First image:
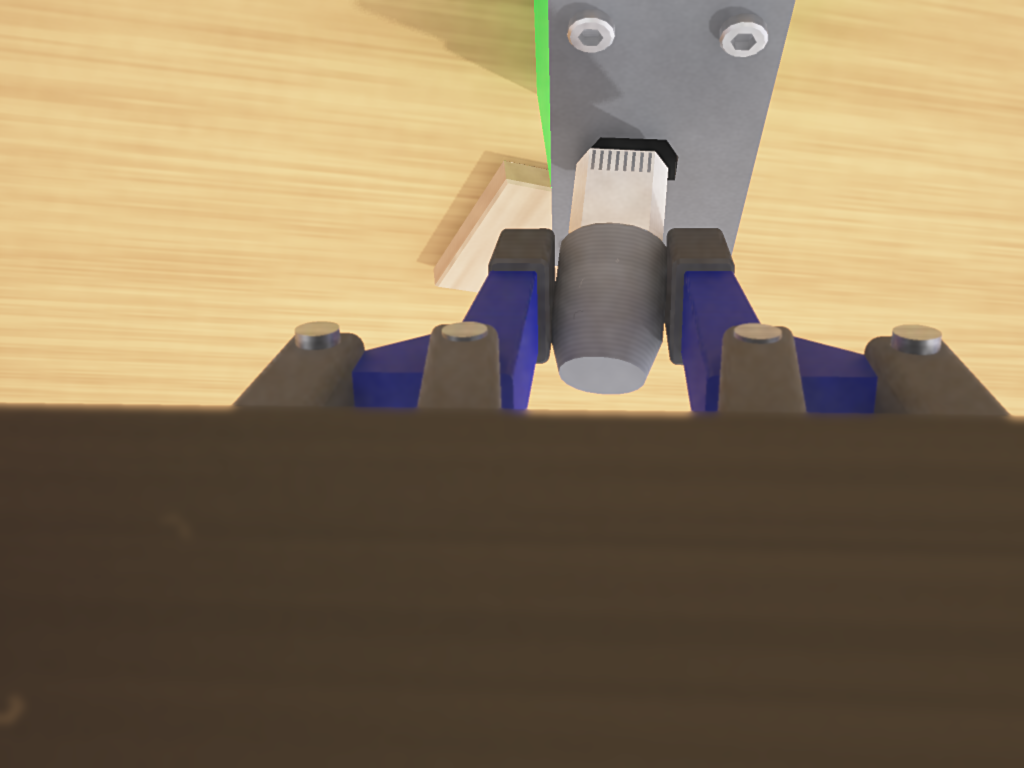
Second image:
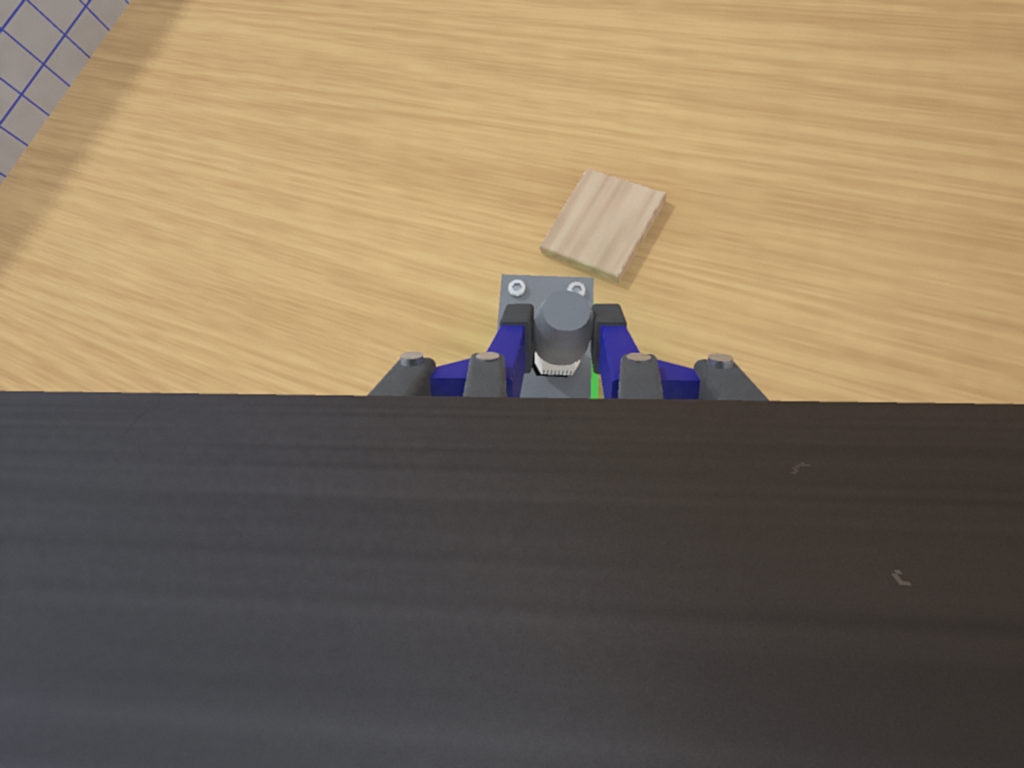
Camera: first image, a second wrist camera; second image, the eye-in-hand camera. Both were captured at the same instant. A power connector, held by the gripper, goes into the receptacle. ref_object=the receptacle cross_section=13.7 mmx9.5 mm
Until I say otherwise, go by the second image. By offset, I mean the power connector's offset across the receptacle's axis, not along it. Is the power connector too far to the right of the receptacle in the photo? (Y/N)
Y
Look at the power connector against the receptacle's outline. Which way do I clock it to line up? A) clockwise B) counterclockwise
A
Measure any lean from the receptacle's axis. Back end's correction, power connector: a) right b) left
b
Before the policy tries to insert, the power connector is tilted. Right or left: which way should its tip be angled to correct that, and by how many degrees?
Right, 2 degrees
